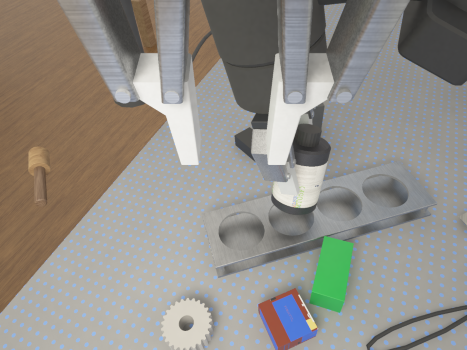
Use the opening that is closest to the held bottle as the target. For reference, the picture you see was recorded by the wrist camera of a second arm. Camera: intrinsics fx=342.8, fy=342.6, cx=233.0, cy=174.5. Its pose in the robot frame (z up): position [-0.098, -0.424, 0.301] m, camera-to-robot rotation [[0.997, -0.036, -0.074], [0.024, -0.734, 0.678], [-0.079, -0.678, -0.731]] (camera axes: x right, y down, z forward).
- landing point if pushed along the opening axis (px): [292, 215]
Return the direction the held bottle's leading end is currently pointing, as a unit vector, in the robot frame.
[-0.16, -0.29, -0.94]
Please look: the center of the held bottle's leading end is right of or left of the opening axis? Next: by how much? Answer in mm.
0.9 mm right
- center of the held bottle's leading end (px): [293, 202]
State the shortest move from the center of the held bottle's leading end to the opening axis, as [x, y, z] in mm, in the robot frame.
[-1.1, -0.7, 0.0]
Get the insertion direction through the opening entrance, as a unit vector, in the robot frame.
[0.00, 0.00, -1.00]
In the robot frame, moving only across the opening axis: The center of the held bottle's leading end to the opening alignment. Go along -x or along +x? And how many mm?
1.1 mm -x
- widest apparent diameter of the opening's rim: 46 px
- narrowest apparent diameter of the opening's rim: 37 px
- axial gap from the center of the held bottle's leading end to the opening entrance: 20.6 mm
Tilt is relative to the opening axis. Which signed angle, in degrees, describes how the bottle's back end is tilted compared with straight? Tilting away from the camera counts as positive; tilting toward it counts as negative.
+18°
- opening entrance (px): [291, 216]
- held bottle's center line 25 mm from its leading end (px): [297, 180]
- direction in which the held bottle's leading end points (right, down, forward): [-0.09, 0.86, 0.50]
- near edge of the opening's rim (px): [289, 235]
